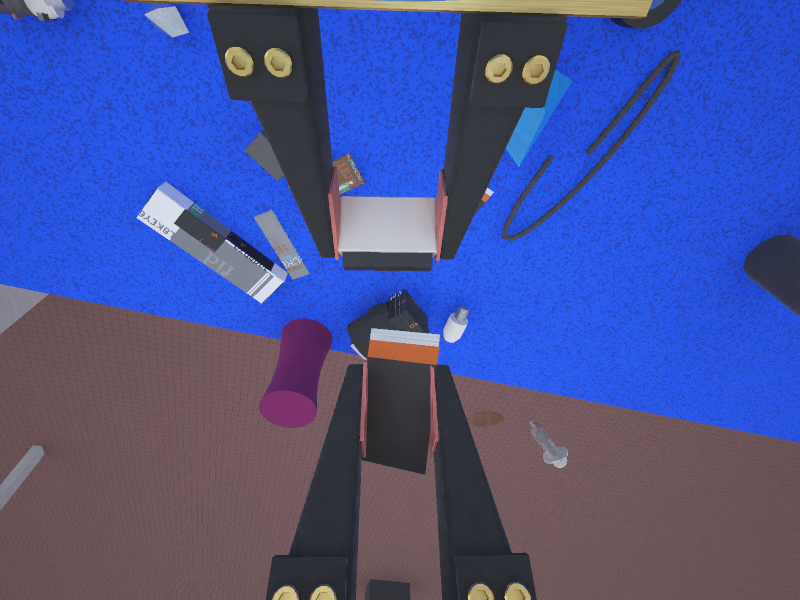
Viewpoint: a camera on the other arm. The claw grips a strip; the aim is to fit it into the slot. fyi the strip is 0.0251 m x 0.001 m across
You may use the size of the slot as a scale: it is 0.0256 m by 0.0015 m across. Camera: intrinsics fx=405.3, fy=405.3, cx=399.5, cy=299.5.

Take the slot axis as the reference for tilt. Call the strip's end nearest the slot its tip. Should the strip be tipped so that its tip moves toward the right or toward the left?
Its tip should move toward the left.
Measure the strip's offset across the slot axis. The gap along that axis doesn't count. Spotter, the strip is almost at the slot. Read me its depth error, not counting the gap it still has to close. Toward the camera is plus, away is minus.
-6.4 mm
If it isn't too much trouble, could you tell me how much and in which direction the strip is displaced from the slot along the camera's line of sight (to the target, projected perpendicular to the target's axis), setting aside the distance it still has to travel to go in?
6.4 mm away from the camera
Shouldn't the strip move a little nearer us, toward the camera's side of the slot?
Yes
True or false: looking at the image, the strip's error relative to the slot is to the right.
True
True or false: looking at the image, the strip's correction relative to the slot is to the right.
False
